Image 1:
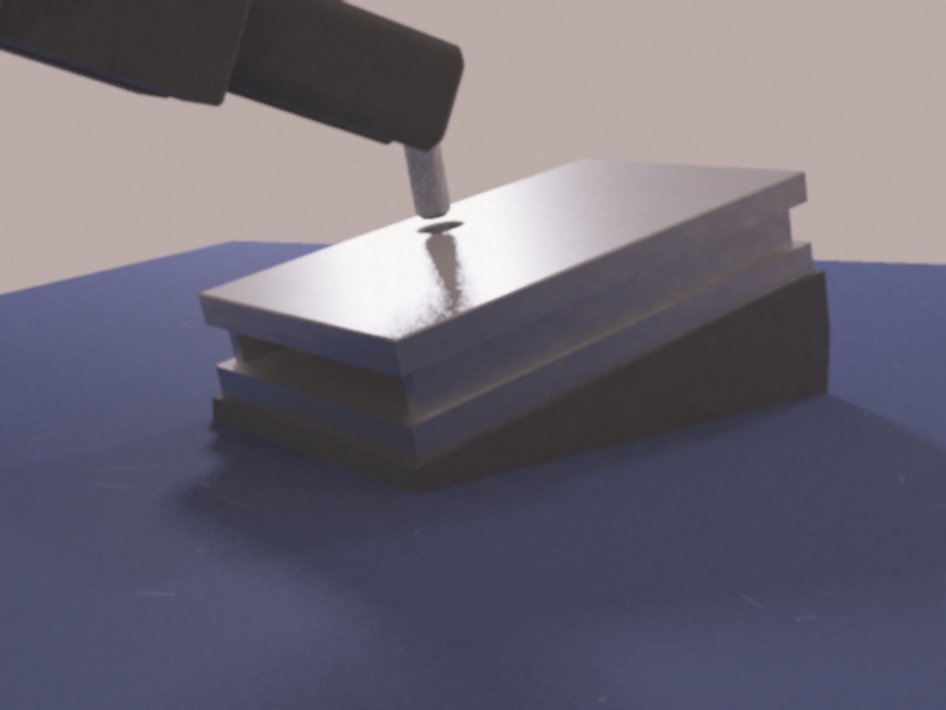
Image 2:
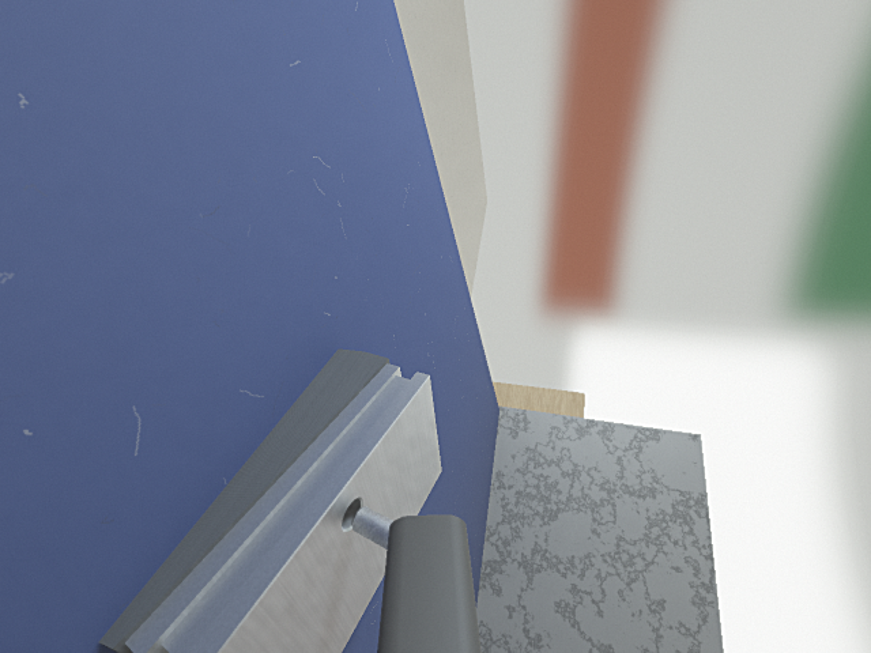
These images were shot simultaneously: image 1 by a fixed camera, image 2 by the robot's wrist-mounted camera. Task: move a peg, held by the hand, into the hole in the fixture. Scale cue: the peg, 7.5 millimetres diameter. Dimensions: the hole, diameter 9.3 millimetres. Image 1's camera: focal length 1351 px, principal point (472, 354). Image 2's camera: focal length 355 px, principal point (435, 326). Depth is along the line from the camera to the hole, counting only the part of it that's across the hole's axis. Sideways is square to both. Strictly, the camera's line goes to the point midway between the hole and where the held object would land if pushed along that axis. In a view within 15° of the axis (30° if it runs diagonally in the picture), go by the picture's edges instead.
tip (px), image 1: (434, 216)
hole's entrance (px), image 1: (440, 227)
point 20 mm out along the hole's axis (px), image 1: (423, 131)
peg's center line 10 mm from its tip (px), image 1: (426, 169)
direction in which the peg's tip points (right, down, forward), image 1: [0.16, 0.93, 0.33]
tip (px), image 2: (357, 517)
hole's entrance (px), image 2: (353, 514)
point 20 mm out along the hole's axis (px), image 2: (406, 542)
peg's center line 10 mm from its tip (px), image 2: (383, 531)
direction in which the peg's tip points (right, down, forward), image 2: [-0.88, -0.20, 0.43]
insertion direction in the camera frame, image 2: [-0.88, -0.19, 0.43]
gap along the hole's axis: 2.2 mm
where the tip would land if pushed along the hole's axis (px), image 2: (351, 514)
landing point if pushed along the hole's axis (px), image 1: (436, 227)
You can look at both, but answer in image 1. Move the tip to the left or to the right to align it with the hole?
right
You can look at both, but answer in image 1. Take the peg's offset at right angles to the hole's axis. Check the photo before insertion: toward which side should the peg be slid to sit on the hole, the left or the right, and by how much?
The right, 0.8 mm
